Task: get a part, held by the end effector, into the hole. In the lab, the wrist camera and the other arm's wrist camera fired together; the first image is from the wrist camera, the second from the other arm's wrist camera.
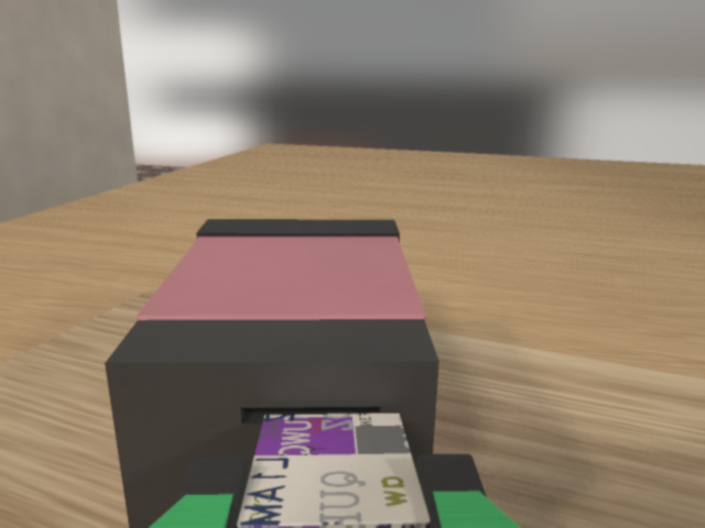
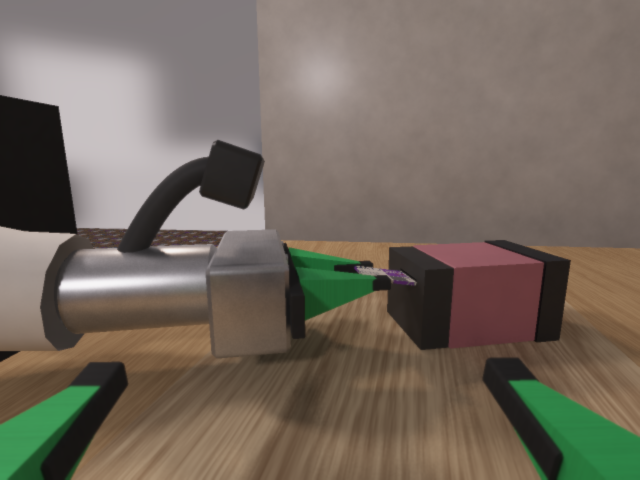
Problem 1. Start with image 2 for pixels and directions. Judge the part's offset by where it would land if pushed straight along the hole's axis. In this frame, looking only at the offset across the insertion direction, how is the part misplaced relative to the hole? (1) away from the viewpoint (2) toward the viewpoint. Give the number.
2
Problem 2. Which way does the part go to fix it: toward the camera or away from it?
Away from the camera, 3.8 mm.
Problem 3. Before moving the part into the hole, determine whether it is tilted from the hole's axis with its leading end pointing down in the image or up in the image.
down
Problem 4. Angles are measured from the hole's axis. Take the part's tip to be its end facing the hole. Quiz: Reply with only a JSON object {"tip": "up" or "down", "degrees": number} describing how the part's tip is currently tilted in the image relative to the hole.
{"tip": "down", "degrees": 9}
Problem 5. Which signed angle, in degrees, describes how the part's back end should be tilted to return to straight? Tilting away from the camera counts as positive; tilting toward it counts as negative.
+4°
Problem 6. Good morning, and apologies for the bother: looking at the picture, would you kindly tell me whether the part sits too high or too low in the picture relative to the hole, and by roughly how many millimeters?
Too low, by 1.0 mm
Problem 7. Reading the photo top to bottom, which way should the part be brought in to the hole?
Toward the top
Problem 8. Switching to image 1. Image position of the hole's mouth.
[310, 415]
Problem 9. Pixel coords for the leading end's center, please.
[332, 419]
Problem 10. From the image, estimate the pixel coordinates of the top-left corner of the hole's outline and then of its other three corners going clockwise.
[240, 407], [380, 406], [379, 422], [241, 423]
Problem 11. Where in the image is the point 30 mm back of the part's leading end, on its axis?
[334, 521]
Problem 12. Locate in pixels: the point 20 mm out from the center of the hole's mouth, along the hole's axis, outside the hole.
[305, 492]
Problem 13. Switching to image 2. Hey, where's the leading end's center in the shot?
[408, 277]
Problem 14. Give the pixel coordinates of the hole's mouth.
[408, 276]
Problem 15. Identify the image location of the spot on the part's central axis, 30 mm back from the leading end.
[362, 273]
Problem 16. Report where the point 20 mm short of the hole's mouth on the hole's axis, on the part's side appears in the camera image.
[378, 278]
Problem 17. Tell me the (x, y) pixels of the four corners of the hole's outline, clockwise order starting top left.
[400, 268], [416, 279], [416, 285], [400, 273]
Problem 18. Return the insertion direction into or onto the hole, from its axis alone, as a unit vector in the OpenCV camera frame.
[0.99, -0.04, 0.16]
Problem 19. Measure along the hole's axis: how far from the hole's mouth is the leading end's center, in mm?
1.7 mm
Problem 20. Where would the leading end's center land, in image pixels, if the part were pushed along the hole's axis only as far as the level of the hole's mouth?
[410, 277]
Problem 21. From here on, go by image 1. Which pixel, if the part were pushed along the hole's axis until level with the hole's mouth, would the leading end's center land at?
[332, 414]
